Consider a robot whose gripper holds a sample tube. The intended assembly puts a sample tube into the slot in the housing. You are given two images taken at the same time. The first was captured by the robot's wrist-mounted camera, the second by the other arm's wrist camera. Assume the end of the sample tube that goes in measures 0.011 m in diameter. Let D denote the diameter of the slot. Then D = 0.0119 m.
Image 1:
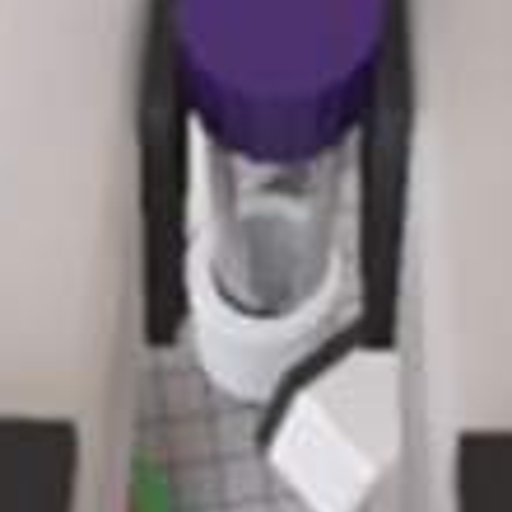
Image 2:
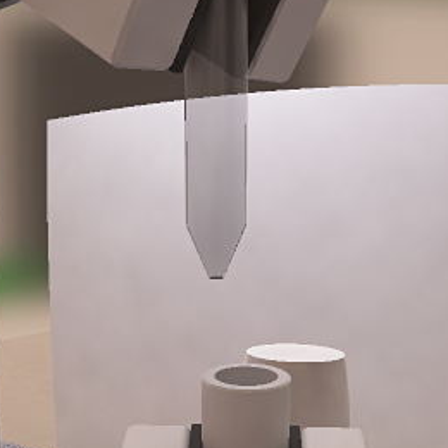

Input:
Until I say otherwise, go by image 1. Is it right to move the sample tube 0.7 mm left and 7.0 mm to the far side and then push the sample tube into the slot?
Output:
Yes. It's already straight, so go ahead.
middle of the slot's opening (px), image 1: (265, 265)
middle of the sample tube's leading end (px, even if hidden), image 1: (271, 284)
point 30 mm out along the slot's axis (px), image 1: (266, 175)
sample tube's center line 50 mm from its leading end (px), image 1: (276, 101)
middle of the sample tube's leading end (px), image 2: (216, 277)
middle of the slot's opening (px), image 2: (246, 375)
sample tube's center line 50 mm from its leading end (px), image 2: (215, 8)
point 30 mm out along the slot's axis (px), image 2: (247, 213)
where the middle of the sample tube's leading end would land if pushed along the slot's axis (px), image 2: (216, 368)
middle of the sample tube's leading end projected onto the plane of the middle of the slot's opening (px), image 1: (270, 328)
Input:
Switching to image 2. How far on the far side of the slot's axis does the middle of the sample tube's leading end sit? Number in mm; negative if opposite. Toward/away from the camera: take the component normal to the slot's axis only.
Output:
4.2
